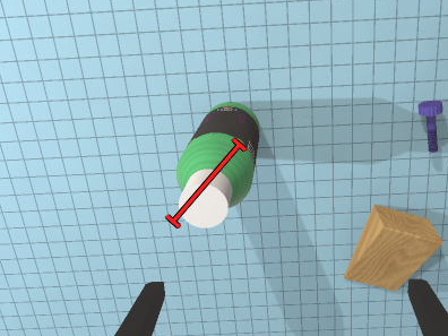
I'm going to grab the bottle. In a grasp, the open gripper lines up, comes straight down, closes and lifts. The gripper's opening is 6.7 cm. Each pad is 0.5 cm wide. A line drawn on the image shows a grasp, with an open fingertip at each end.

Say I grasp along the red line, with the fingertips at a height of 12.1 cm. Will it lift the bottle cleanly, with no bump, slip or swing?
Yes.
